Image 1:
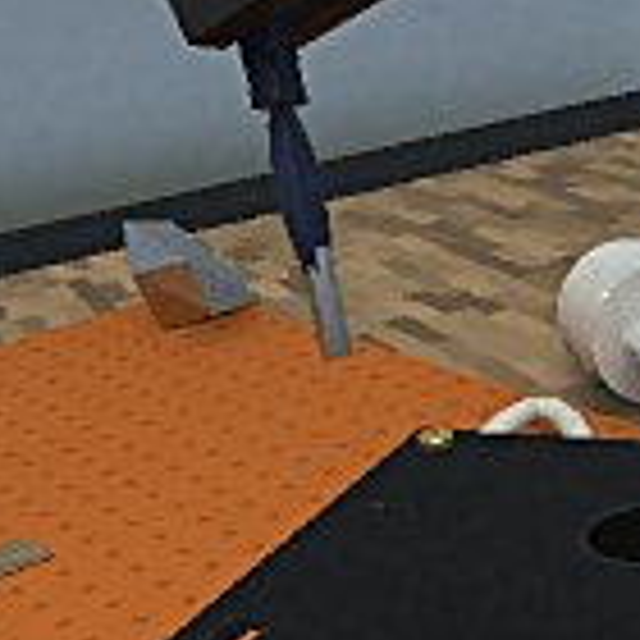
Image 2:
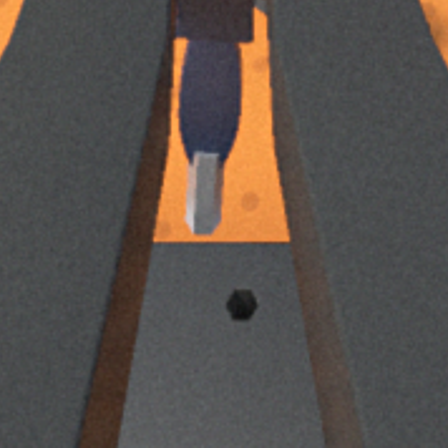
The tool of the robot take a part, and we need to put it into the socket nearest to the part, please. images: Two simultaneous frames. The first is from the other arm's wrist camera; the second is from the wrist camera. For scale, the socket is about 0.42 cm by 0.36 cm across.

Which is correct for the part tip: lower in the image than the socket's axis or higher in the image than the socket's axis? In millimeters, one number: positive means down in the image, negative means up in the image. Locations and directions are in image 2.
-2.3
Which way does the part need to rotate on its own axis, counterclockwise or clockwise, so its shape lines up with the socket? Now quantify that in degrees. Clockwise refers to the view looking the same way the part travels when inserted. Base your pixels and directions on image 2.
Clockwise, 4°
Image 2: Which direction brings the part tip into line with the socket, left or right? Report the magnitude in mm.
Left, 0.3 mm
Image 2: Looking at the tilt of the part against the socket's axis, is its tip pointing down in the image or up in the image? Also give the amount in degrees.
Down, 13°
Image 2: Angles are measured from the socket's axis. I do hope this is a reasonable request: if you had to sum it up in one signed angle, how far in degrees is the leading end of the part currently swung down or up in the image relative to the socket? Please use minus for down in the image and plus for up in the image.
-13°
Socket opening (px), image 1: (376, 509)
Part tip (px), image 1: (338, 359)
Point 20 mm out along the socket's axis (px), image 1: (354, 360)
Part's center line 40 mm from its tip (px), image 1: (267, 44)
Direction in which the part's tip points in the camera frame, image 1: [0.22, 0.98, -0.02]
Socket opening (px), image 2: (241, 304)
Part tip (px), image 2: (203, 221)
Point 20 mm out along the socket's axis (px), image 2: (200, 243)
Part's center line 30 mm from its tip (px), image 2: (214, 38)
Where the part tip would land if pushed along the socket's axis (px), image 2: (243, 284)
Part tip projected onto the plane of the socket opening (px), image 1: (360, 508)
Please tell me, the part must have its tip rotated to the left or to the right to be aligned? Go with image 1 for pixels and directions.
To the left.
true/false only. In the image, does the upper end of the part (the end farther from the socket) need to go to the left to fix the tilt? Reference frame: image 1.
false
